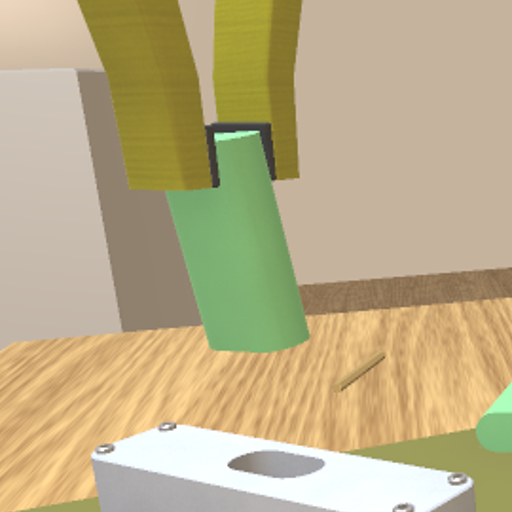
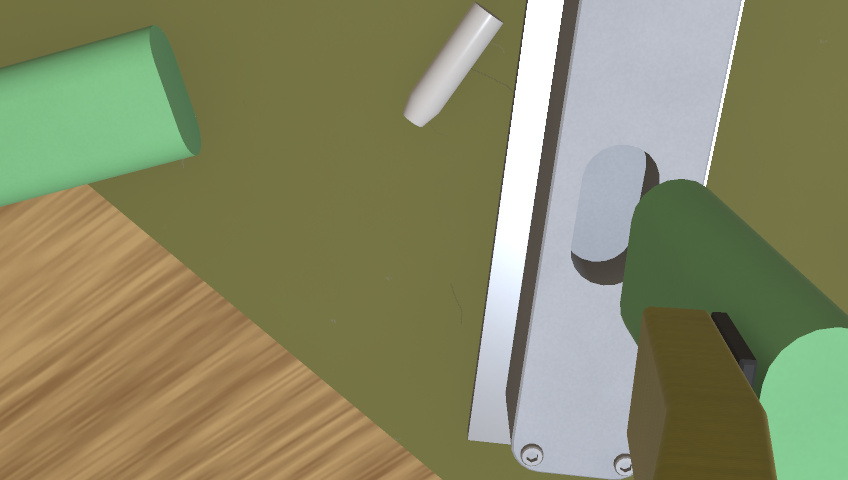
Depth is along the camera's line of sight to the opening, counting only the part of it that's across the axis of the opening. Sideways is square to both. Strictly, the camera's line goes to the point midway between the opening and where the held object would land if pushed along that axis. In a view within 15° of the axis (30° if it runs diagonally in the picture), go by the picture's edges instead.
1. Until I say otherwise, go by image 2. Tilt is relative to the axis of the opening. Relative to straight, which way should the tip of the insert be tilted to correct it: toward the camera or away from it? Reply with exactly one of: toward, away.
away

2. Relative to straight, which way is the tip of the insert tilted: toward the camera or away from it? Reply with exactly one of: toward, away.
toward

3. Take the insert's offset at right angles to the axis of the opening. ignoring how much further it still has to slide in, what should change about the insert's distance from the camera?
make it farther

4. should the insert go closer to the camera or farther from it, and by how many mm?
farther from the camera, 1 mm

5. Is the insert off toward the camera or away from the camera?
toward the camera

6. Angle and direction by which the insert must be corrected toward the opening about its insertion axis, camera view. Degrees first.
3° clockwise

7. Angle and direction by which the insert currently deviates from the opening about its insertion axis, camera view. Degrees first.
3° counterclockwise

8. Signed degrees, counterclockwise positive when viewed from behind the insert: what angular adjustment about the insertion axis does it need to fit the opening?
-3

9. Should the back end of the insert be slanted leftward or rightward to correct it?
It should be slanted leftward.

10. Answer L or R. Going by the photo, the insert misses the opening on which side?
R

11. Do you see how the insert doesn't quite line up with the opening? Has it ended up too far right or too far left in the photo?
It's ended up too far right.

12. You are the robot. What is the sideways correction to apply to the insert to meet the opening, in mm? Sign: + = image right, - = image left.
-5 mm
